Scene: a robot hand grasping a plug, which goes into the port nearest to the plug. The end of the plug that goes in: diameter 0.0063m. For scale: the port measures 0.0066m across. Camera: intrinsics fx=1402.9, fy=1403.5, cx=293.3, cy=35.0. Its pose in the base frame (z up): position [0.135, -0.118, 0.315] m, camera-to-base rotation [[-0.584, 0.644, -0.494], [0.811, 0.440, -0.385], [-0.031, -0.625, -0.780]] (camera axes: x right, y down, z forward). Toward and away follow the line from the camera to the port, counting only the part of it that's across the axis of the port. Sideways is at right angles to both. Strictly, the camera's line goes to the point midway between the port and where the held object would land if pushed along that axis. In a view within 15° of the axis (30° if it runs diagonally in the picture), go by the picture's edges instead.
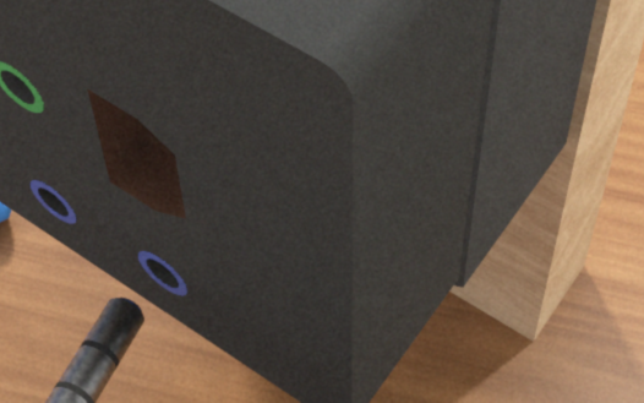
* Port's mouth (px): (162, 273)
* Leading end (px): (129, 306)
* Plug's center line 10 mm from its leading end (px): (97, 359)
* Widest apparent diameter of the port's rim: 42 px
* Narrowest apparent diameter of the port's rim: 14 px
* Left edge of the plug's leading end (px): (117, 298)
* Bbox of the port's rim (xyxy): [146, 258, 179, 287]
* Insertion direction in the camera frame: [0.58, -0.64, 0.49]
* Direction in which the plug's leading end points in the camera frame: [0.41, -0.66, 0.63]
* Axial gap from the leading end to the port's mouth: 7.7 mm
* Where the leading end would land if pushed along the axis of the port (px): (160, 270)
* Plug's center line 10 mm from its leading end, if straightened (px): (86, 355)
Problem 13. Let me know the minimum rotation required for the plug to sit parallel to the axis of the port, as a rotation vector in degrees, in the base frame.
[0, 5, -12]
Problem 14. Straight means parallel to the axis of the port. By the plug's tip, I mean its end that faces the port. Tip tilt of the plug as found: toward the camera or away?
As found, the tip is tilted 9° away from the camera.
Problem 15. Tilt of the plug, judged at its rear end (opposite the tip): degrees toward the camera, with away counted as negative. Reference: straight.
9°
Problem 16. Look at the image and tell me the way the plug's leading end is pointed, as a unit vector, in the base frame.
[-0.98, -0.20, -0.09]
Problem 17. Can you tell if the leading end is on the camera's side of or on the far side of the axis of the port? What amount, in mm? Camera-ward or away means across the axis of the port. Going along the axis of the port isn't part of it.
0.4 mm to the camera's side
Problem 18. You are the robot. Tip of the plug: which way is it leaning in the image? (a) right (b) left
b
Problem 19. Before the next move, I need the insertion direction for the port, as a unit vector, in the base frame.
[-1.00, 0.00, 0.00]
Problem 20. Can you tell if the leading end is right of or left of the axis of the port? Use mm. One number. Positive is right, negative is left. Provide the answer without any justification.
-0.5
